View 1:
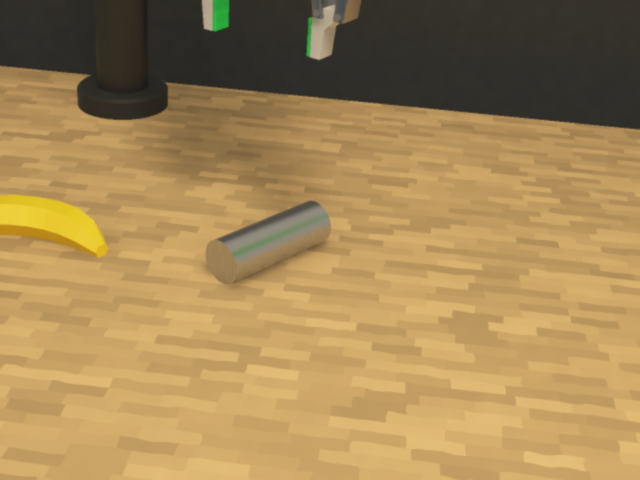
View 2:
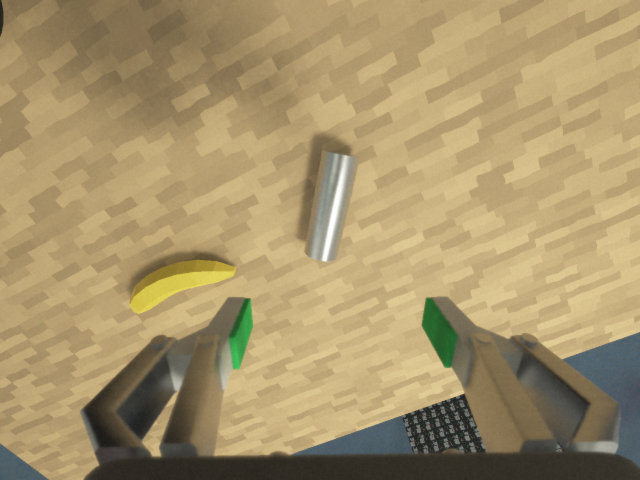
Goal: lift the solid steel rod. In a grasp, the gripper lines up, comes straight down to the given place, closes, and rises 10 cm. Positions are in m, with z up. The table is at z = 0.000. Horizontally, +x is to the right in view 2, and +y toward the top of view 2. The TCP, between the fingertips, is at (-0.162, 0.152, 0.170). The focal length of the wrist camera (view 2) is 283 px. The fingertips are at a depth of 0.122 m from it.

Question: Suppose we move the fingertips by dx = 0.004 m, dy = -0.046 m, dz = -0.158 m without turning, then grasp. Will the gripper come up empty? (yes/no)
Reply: yes

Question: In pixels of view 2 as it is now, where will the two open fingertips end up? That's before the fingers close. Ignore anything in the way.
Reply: (292, 257) and (365, 257)

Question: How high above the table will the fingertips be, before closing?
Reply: 0.012 m

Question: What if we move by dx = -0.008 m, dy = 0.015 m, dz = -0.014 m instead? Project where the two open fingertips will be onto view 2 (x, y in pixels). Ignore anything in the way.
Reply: (237, 266) and (398, 266)

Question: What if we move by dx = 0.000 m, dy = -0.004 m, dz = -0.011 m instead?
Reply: (257, 305) and (413, 305)

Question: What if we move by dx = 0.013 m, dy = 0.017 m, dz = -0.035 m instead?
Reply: (288, 245) and (428, 245)

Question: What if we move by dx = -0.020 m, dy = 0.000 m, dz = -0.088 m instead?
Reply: (249, 239) and (351, 239)
